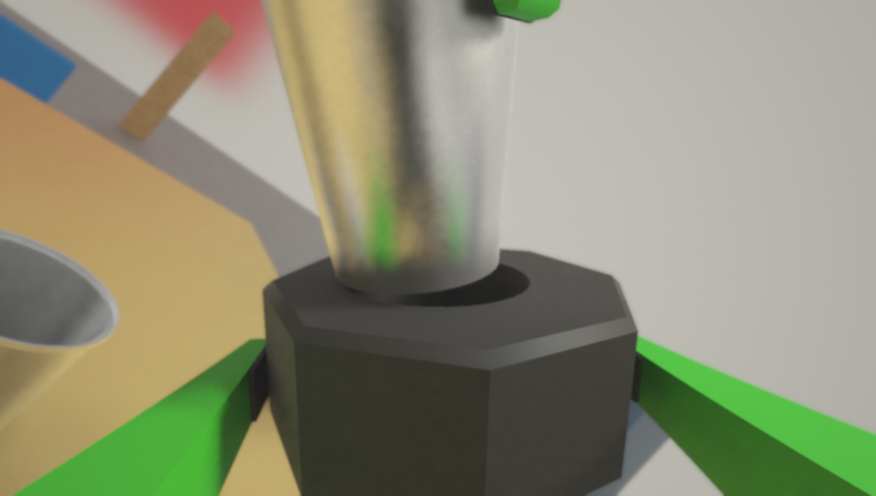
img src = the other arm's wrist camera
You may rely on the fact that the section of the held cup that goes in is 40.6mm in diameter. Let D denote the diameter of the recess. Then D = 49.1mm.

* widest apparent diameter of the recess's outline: 189 px
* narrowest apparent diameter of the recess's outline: 51 px
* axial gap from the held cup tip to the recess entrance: 4.6 mm
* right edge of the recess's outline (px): (527, 277)
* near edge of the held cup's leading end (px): (415, 293)
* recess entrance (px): (435, 276)
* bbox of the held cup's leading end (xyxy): [336, 241, 497, 294]
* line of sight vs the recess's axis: 75 deg
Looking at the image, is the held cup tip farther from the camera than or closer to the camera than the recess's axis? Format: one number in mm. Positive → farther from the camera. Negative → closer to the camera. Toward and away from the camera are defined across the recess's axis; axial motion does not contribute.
-4.4
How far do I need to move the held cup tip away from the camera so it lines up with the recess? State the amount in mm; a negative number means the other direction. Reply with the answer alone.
4.4
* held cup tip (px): (417, 263)
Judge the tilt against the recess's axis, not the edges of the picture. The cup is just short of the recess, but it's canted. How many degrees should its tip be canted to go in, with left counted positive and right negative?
+5°
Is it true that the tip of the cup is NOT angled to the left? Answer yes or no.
yes
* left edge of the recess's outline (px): (342, 275)
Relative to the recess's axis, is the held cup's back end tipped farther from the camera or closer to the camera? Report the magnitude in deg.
closer, 4 deg
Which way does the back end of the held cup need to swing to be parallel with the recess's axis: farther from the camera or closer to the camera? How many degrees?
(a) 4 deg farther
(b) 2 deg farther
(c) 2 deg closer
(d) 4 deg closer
a
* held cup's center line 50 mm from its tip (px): (398, 49)
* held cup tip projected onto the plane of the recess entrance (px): (417, 280)
